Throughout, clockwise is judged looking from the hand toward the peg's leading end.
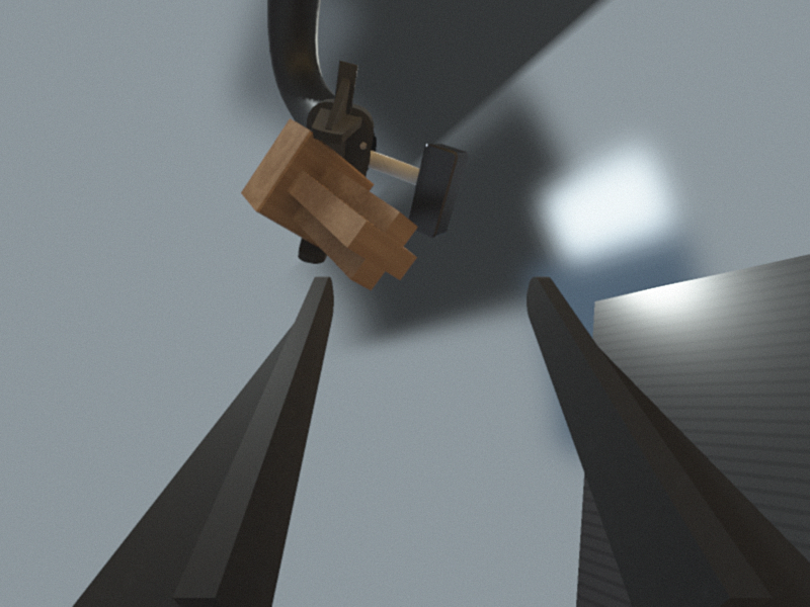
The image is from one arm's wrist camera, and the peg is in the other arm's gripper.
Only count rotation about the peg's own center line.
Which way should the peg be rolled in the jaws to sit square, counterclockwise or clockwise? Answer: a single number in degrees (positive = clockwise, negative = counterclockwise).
29.6
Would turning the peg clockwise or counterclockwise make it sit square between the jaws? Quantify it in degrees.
Clockwise, 29.6°
